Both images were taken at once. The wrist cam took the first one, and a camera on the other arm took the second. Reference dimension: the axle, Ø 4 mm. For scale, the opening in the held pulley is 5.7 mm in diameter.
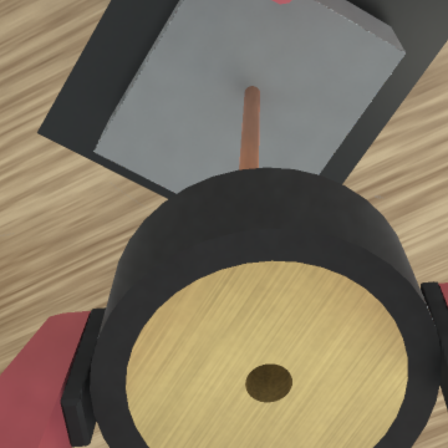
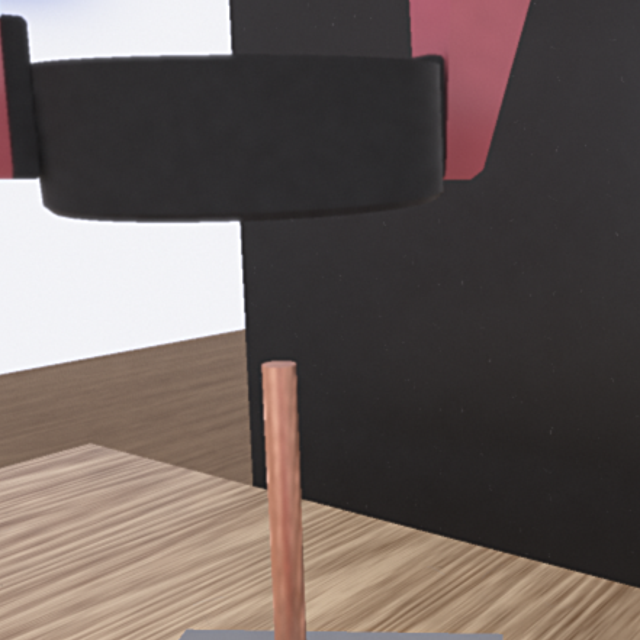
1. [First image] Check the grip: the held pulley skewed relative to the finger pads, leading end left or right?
left
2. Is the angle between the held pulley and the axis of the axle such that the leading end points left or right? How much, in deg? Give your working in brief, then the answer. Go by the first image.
Leading end at (263, 299)
10 mm back along its center line: (267, 354)
If it were straight, that would be at (263, 357)
The difference has a component of 3.8 px right
At about 7.81 px/mm, that's 3.8 / 7.81 = 0.5 mm
Its rear end leans asin(0.5 / 10) = 3° that way, so its leading end points left
Answer: left, 3 degrees
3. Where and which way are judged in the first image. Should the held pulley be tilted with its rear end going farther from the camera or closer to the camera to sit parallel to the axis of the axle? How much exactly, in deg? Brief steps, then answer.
If it were straight, the held pulley would be seen about 42° from end-on
It's seen about 40° from end-on
Its rear end leans 42 - 40 = 2° closer to the camera, so its leading end points farther from the camera
Answer: farther, 2 degrees
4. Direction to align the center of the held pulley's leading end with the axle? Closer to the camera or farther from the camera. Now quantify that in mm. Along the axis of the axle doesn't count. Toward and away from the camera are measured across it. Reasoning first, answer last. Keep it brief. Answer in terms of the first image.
The first image: leading end at (263, 299), axle at (245, 231)
The second image: leading end at (254, 201), axle at (279, 364)
Let g be the gap along the axis, d the offset away from the first image's camera, and s the offset to the right in the first image
s ≈ 3.0 mm
In the first image it looks 9.0 mm out along the axis: 0.6 g + 0.8 d - 0.02 s = 9.0
In the second image it looks 18.5 mm out along the axis: 0.98 g + 0.2 d - 0.05 s = 18.5
Solving: g = 19.7 mm, d = -3.5 mm
Answer: farther, 3.5 mm
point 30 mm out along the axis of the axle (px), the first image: (239, 380)
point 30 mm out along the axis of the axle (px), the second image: (268, 110)
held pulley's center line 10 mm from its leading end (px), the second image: (246, 109)
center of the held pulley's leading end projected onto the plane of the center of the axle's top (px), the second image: (261, 372)
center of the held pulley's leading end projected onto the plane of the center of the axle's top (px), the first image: (263, 213)
